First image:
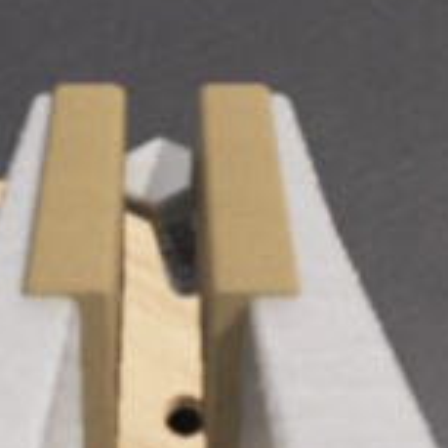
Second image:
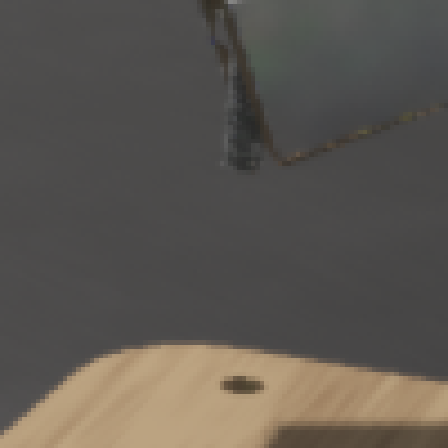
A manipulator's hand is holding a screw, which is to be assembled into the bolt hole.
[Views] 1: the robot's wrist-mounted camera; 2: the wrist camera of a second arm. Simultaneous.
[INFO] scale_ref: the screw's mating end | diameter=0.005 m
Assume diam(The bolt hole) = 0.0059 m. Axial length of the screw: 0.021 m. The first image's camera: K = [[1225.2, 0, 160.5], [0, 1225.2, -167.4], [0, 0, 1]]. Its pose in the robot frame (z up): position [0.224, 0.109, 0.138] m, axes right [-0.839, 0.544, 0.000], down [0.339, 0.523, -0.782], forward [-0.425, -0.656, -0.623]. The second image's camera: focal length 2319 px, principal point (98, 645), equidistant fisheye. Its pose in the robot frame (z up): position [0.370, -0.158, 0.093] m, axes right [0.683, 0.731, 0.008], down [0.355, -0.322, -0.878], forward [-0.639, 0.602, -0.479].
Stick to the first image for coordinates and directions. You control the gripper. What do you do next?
Tilt the screw's upper end 9° to the right, pivoting on its tip. Move the screw 0.0011 m toward the viewer. Then slide it straight in.
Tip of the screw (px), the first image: (188, 279)
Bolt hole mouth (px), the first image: (185, 415)
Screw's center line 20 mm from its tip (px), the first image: (159, 176)
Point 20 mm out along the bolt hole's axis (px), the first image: (187, 334)
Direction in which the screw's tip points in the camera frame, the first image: [0.16, 0.77, 0.62]
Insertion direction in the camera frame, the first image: [0.00, 0.78, 0.62]
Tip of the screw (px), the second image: (241, 165)
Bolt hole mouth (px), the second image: (242, 385)
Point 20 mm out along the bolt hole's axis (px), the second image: (247, 239)
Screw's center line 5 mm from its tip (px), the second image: (244, 129)
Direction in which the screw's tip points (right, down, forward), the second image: [-0.04, 0.79, 0.61]
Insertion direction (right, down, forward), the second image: [-0.01, 0.88, 0.48]
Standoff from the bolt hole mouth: 0.0298 m
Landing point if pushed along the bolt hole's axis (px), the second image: (233, 386)
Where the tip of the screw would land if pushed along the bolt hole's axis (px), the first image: (185, 406)
